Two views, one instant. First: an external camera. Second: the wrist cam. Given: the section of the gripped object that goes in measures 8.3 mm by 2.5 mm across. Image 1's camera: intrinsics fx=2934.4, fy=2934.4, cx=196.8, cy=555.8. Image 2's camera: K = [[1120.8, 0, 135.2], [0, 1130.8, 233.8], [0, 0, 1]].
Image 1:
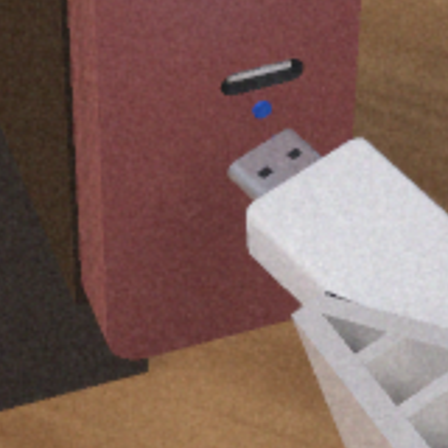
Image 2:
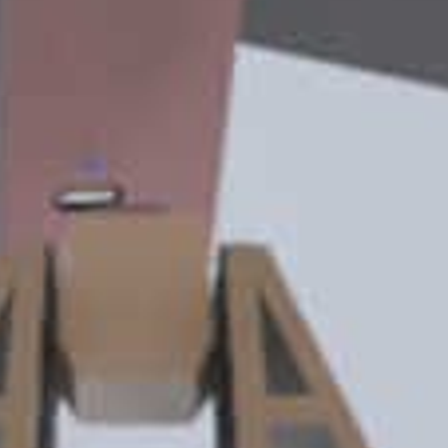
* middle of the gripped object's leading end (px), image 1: (259, 152)
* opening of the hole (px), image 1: (262, 77)
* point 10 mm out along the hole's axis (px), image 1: (296, 146)
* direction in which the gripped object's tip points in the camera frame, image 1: [-0.60, -0.64, 0.48]
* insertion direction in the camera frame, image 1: [-0.33, -0.77, 0.55]
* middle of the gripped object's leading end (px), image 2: (135, 213)
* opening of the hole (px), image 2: (89, 199)
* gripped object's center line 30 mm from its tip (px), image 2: (135, 352)
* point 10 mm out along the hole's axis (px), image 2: (113, 234)
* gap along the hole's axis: 8.1 mm
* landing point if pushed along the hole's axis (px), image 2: (114, 185)
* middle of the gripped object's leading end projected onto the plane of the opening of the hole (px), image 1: (232, 96)

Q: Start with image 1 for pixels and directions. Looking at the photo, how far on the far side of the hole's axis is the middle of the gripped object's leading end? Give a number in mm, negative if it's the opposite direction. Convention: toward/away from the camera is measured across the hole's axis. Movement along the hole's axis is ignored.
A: 0.5

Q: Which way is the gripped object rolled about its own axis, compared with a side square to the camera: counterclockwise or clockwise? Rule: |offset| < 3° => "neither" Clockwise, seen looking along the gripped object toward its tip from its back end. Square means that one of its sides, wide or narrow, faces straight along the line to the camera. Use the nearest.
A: clockwise

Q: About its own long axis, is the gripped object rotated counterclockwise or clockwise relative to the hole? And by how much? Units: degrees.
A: counterclockwise, 5°

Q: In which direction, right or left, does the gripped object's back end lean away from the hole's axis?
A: right
